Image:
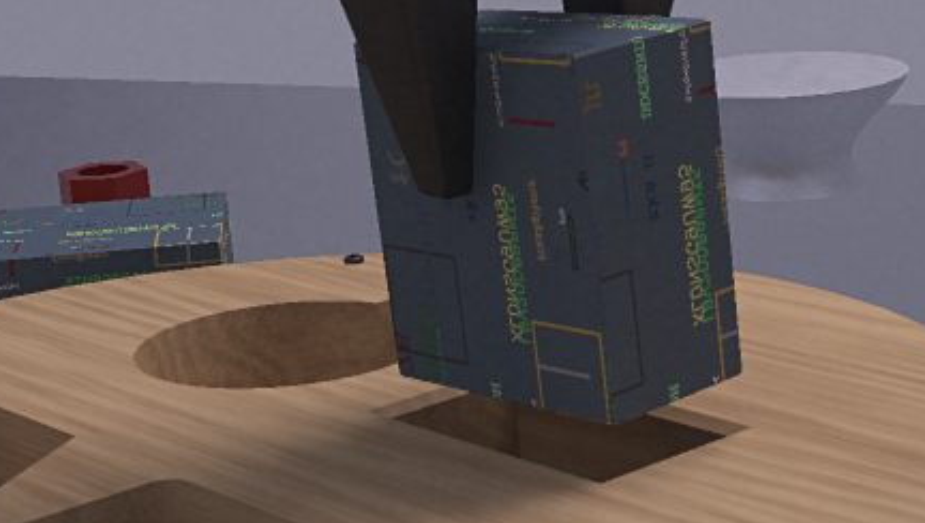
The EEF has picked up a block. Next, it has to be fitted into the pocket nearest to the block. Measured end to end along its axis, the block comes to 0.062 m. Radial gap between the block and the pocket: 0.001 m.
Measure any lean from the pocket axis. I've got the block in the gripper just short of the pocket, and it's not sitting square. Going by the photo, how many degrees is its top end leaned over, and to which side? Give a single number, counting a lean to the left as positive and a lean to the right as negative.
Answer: 3°

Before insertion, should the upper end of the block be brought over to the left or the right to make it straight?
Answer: right

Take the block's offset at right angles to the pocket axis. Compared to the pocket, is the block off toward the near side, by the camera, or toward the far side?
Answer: Toward the near side, 3 mm.

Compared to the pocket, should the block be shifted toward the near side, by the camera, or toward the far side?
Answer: Toward the far side, 3 mm.

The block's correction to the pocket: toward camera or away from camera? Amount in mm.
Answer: Away from camera, 3 mm.

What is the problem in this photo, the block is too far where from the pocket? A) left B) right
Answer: B

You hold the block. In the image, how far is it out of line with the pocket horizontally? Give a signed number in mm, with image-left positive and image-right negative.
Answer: -3 mm
